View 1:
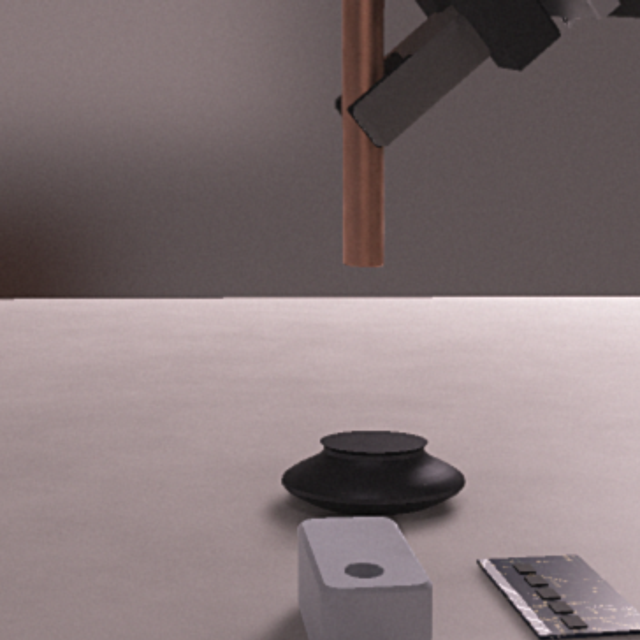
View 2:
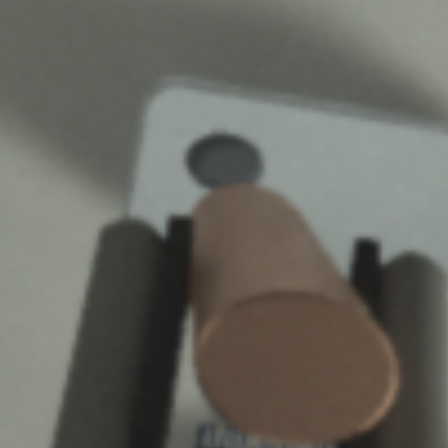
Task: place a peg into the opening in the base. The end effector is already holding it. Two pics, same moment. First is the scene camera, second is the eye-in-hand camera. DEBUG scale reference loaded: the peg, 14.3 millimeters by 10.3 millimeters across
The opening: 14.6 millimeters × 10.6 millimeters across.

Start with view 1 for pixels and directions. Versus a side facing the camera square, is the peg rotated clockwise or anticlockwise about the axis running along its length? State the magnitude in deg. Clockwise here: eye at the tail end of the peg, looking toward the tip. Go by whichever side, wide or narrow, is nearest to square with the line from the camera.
anticlockwise, 10°
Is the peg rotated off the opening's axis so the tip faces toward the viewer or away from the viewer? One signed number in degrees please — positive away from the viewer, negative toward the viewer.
0
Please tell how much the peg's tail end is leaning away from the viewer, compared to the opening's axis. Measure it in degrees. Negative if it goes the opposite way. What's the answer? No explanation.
0
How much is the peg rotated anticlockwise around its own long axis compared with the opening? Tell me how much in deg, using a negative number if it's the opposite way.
3
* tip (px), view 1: (363, 264)
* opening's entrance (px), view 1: (363, 570)
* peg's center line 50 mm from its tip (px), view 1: (363, 60)
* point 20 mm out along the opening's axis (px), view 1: (363, 499)
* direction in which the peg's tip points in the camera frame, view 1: [-0.04, 0.96, 0.27]
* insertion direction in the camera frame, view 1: [-0.04, 0.96, 0.27]
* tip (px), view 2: (246, 228)
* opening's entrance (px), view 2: (223, 162)
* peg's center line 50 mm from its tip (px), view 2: (277, 316)
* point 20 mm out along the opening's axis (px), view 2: (227, 174)
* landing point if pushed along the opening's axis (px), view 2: (224, 162)
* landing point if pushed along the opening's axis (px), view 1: (363, 570)
